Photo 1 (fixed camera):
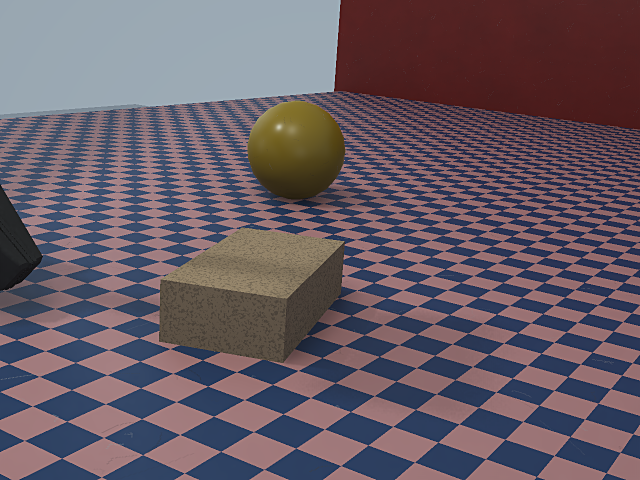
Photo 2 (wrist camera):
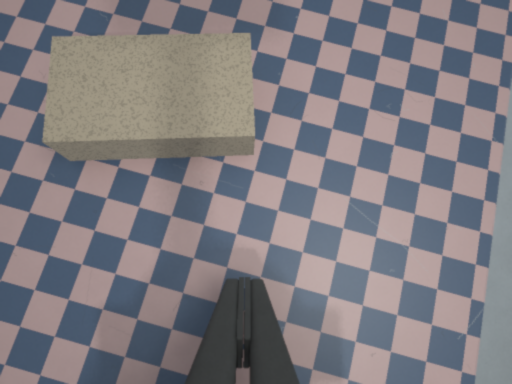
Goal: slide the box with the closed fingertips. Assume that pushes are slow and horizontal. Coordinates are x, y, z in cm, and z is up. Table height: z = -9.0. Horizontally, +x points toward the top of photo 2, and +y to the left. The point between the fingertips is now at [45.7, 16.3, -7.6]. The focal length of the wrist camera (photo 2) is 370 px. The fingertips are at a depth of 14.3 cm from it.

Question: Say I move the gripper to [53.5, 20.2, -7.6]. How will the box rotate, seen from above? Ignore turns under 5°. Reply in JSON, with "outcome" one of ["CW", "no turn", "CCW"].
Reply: {"outcome": "no turn"}
